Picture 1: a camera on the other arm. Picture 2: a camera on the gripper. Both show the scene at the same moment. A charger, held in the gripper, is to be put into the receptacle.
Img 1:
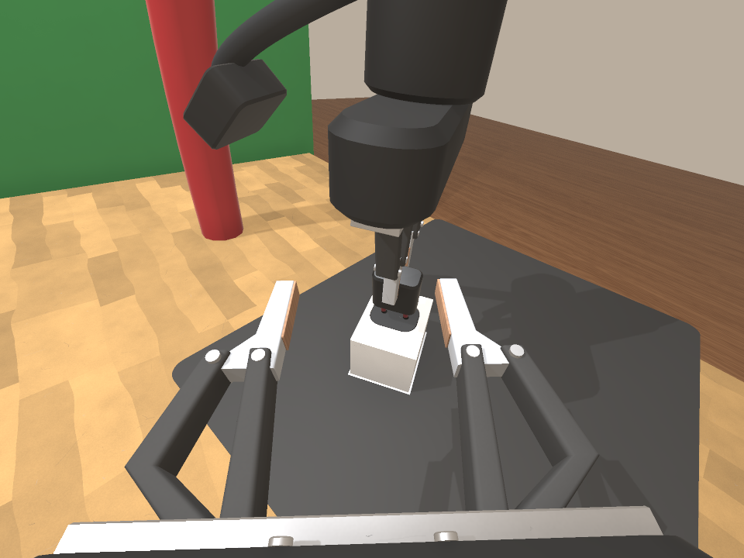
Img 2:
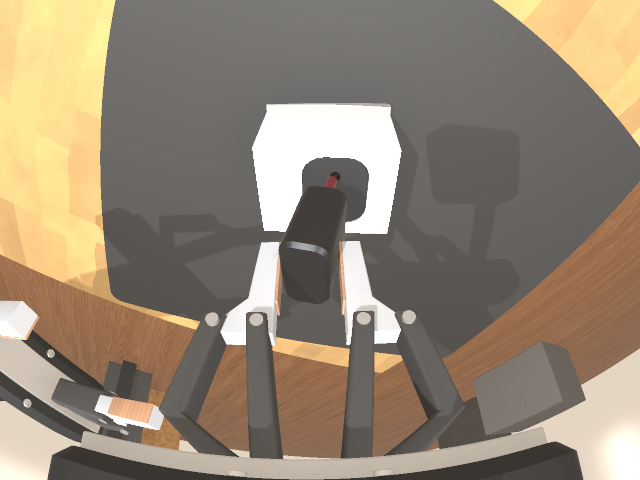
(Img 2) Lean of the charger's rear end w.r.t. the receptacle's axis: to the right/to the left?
left

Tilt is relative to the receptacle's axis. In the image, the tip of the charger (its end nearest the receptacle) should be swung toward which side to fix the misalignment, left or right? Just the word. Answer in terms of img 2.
left

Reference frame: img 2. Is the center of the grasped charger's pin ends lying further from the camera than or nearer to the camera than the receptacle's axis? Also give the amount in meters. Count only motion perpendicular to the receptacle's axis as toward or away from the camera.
nearer, 0.0004 m

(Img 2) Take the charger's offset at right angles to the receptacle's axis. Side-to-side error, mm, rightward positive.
-1.2 mm

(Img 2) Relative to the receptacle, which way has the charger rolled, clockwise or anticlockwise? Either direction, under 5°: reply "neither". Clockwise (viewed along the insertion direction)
neither
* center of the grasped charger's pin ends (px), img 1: [394, 312]
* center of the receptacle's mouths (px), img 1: [395, 314]
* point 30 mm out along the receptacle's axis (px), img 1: [398, 288]
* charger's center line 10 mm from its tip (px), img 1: [394, 306]
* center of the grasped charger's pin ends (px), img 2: [332, 195]
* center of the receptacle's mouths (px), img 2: [334, 192]
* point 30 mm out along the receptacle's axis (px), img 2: [334, 234]
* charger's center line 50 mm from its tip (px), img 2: [306, 273]
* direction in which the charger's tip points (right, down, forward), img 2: [0.22, -0.70, 0.68]
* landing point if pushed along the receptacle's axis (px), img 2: [332, 191]
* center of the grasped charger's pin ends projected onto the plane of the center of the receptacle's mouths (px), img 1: [394, 315]
